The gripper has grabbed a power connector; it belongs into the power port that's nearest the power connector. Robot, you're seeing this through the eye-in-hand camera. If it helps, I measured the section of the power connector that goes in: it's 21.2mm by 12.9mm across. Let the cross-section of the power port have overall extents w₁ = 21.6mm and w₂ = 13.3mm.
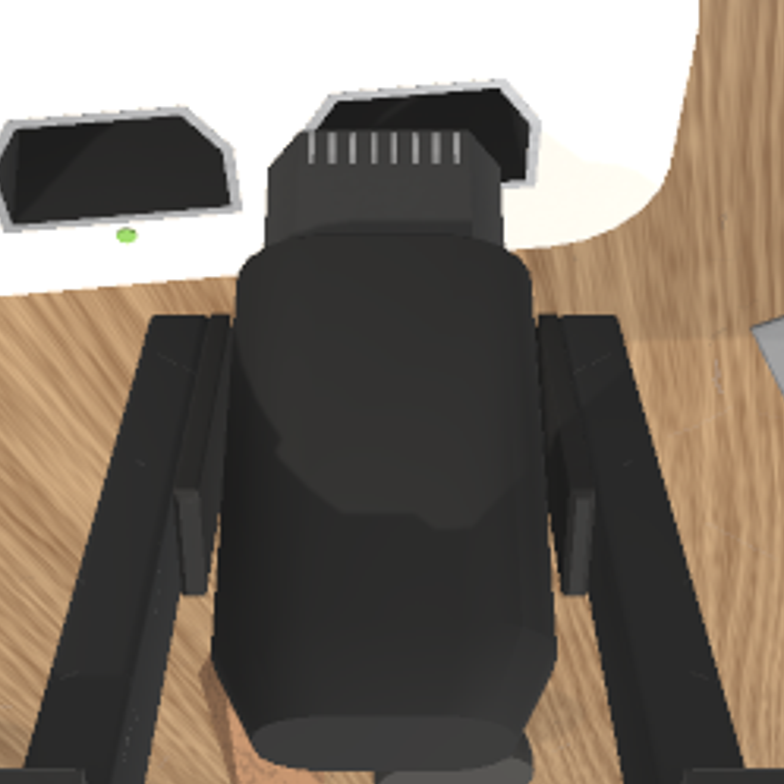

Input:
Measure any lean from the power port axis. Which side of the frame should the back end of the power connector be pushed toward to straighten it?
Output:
Right
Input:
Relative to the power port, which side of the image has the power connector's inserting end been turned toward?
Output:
Right
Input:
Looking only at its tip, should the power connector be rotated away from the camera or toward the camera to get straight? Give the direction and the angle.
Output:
Away from the camera, 3°
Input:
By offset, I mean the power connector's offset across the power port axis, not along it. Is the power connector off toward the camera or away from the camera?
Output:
toward the camera
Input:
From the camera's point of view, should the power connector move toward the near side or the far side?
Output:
Toward the far side.
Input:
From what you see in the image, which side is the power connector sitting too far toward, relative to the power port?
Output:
The left
